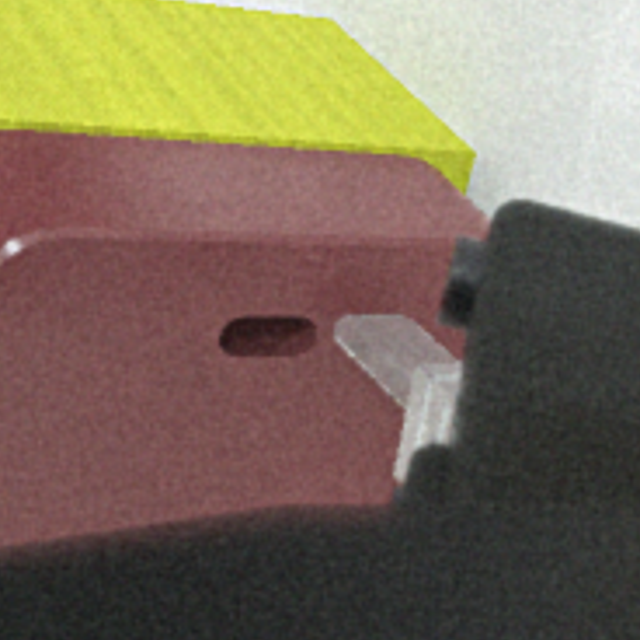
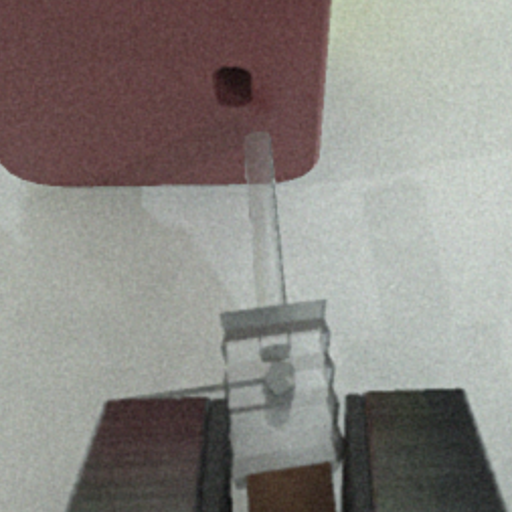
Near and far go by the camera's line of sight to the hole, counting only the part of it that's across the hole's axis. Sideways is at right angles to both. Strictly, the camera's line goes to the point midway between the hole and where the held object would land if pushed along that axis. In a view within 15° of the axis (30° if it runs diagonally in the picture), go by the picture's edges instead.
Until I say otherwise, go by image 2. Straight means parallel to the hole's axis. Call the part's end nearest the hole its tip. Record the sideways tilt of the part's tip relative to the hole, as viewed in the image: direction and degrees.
Left, 6.2°

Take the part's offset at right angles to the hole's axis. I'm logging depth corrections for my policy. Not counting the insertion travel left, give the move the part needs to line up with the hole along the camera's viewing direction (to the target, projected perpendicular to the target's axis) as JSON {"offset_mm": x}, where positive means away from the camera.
{"offset_mm": -8}

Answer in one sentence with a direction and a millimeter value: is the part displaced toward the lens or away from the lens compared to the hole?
It is displaced 8 mm away from the lens.

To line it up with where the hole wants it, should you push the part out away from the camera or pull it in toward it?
Pull in

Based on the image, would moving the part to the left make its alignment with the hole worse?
No
